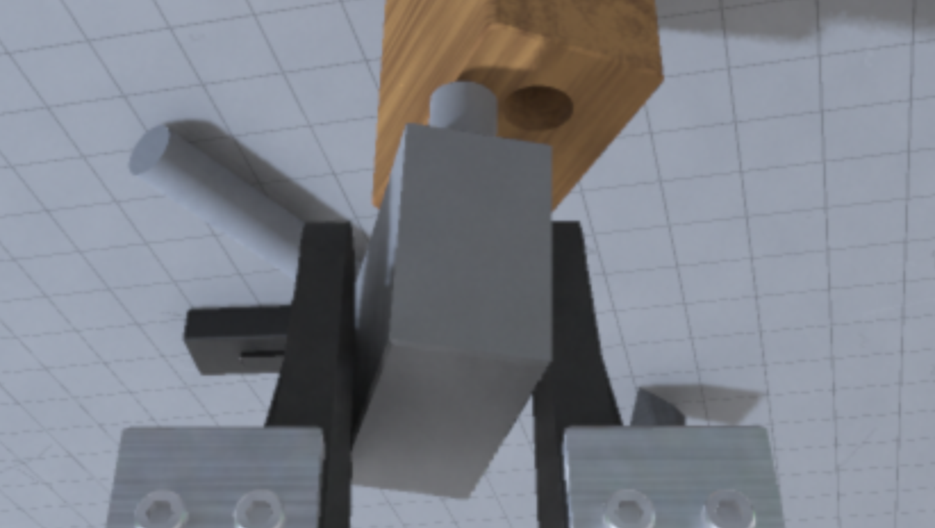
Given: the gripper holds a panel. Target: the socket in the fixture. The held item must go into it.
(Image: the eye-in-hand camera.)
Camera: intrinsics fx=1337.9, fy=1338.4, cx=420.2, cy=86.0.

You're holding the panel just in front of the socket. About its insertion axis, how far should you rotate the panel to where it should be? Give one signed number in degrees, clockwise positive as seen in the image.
+11.0°
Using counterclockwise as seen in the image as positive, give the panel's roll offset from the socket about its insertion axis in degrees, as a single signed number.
11.0
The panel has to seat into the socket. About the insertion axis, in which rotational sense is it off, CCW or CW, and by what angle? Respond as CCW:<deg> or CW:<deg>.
CCW:11.0
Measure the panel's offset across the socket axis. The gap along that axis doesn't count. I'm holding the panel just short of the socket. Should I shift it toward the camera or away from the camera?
I should shift it away from the camera.
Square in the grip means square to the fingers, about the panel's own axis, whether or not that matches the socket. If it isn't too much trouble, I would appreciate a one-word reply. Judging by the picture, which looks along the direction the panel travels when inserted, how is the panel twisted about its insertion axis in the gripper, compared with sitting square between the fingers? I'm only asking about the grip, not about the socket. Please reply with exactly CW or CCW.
CW
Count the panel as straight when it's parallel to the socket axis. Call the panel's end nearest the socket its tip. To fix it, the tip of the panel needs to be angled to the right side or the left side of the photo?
It needs to be angled to the left side.
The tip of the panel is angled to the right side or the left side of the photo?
It is angled to the right side.
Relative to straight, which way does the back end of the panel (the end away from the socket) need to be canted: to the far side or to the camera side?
Camera side
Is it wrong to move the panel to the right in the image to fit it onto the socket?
No
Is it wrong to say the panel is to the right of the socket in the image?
Yes
